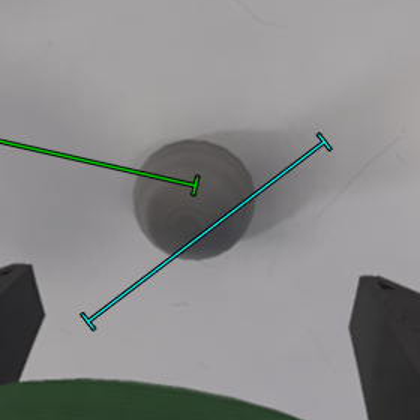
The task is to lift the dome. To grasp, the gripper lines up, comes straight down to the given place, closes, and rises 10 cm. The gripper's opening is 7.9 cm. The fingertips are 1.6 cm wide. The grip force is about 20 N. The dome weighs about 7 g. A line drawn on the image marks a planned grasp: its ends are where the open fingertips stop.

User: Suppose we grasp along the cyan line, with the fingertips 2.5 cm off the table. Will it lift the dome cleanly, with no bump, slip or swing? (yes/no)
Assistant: no
